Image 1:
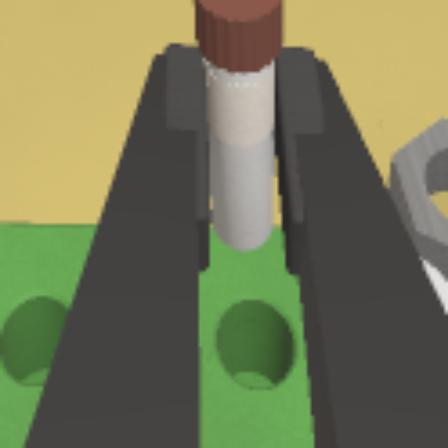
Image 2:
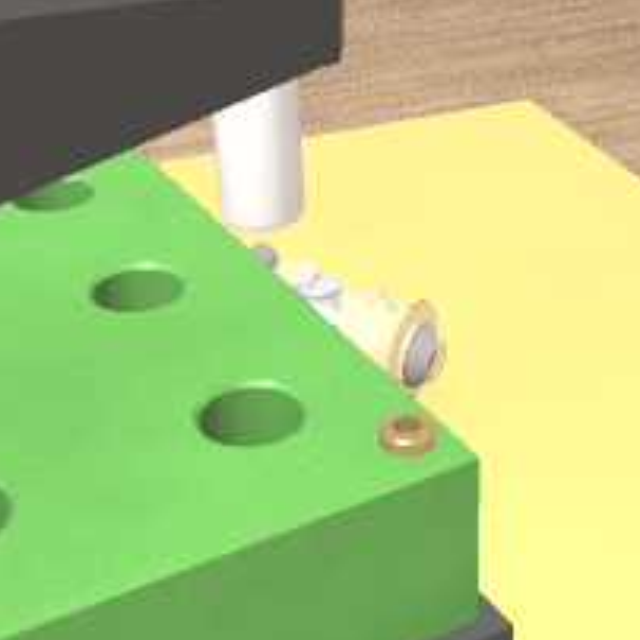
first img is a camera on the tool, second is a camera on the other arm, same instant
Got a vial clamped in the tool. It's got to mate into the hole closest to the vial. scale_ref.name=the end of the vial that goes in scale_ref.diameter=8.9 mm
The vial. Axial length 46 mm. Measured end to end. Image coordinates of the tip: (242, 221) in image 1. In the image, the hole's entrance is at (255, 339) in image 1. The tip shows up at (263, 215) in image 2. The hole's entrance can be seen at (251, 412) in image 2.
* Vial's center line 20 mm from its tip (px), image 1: (240, 127)
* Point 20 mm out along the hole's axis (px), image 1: (260, 255)
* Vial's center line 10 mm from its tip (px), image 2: (257, 127)
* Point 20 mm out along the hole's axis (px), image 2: (242, 247)
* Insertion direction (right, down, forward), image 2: [0.01, 0.93, 0.36]
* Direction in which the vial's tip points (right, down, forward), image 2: [0.04, 0.94, 0.33]
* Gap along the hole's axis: 21.8 mm
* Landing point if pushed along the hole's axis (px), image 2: (271, 392)
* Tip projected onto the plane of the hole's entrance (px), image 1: (237, 312)
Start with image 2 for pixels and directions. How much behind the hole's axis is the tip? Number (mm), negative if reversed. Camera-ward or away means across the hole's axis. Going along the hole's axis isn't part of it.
+3.6
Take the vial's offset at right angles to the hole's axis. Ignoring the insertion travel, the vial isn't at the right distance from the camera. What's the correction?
Bring it closer to the camera.
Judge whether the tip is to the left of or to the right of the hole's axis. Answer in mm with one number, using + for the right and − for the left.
+2.3
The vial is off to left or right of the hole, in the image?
Right
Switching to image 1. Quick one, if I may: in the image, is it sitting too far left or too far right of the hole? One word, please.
left
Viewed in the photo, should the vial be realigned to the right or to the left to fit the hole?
Right
